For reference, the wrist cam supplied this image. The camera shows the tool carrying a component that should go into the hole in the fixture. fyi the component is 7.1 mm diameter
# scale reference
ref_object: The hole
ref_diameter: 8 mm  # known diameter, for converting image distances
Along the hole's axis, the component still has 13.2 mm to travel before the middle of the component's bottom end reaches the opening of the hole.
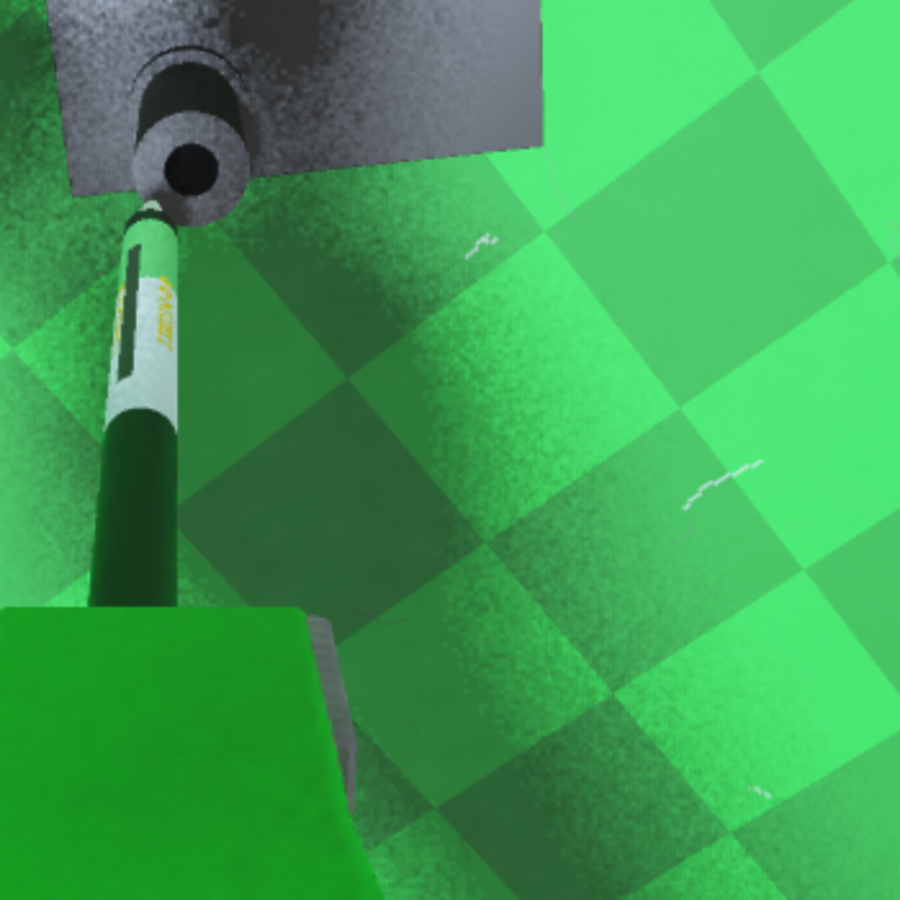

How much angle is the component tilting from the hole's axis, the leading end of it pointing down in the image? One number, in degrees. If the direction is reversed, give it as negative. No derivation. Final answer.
-4

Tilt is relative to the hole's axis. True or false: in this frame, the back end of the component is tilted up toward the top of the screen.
False

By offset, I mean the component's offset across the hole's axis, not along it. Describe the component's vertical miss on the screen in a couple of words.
Too far down

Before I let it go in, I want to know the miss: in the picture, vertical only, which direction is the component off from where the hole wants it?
Down

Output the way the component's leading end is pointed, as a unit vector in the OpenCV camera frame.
[0.02, -0.43, 0.90]

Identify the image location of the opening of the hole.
[191, 170]

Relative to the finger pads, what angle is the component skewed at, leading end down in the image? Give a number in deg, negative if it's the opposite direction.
-4

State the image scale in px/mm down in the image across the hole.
6.7

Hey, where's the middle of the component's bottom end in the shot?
[152, 199]

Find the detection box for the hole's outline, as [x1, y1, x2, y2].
[163, 143, 218, 197]

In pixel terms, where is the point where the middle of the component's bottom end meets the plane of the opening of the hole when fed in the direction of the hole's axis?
[153, 177]

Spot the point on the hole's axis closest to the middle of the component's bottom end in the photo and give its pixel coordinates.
[192, 192]

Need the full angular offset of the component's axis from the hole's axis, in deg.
4°

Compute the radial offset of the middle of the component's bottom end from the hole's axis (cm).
0.56 cm
